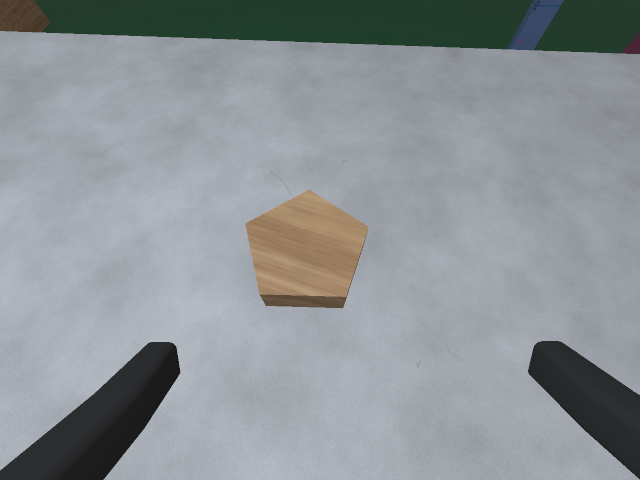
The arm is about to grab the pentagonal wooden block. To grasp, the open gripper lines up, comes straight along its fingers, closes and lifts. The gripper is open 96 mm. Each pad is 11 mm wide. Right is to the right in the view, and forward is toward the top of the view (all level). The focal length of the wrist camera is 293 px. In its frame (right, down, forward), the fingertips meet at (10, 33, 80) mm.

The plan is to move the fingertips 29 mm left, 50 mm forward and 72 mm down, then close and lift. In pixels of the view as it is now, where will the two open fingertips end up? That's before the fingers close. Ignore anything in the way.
(201, 281) and (370, 281)

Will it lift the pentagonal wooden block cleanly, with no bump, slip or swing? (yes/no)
yes

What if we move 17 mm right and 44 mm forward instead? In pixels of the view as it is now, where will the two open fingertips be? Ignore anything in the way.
(256, 222) and (534, 222)

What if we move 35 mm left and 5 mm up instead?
(35, 357) and (407, 356)

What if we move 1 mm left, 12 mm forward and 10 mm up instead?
(169, 304) and (533, 303)

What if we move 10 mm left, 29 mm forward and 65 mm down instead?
(225, 314) and (411, 313)

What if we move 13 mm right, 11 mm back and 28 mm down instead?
(244, 406) and (529, 405)
